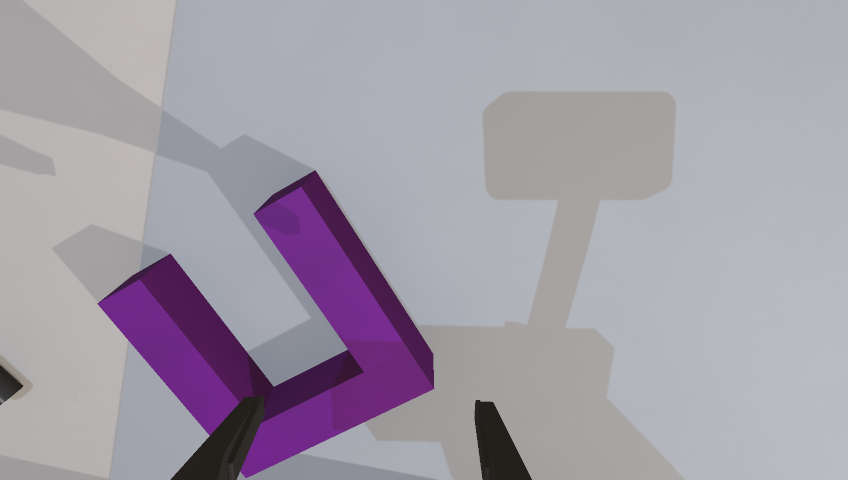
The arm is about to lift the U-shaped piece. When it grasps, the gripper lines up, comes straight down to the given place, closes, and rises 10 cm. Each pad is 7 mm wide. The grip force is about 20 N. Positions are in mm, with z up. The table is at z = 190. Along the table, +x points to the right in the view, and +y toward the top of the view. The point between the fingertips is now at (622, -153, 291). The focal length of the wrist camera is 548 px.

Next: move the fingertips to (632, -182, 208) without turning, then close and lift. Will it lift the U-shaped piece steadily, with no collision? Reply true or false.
true

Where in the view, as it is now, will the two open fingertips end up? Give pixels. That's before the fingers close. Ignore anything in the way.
(341, 347) and (480, 350)

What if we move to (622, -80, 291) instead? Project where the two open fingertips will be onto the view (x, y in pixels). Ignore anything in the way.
(236, 173) and (483, 179)

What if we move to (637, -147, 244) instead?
(336, 316) and (503, 320)

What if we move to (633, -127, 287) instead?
(298, 324) and (514, 329)

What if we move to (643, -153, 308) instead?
(323, 443) and (556, 447)
